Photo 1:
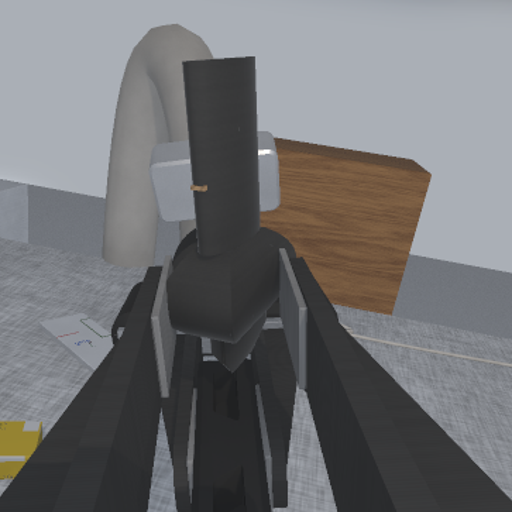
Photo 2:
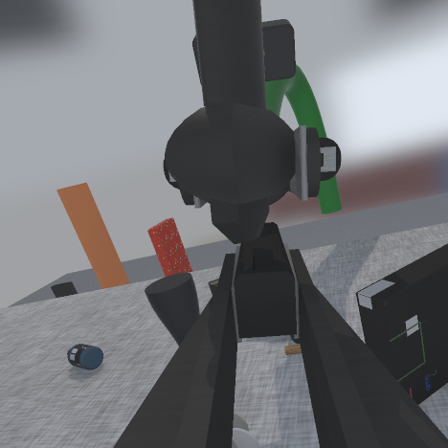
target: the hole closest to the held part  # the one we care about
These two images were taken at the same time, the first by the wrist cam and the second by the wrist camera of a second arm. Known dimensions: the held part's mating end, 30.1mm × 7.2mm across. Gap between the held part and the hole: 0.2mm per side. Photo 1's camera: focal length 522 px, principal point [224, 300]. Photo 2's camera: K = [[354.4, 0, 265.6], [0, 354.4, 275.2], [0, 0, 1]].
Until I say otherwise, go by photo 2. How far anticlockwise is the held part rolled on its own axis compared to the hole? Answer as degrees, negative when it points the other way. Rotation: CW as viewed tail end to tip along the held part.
-28.4

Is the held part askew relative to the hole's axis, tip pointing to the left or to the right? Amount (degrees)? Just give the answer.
0.0°

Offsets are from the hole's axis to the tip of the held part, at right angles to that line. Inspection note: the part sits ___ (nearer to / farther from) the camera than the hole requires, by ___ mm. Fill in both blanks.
Nearer to, 4.4 mm
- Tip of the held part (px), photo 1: [238, 360]
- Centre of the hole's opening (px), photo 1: [225, 390]
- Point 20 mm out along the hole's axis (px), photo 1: [221, 333]
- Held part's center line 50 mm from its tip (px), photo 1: [229, 203]
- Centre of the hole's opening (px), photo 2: [263, 257]
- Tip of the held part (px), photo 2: [248, 239]
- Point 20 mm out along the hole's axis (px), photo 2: [259, 200]
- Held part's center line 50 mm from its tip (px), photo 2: [235, 73]
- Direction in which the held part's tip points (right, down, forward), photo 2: [0.06, 0.95, 0.31]
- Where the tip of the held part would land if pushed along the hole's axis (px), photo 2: [250, 261]
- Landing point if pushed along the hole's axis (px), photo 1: [239, 381]

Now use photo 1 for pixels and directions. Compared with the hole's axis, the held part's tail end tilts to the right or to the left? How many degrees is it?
0.0°
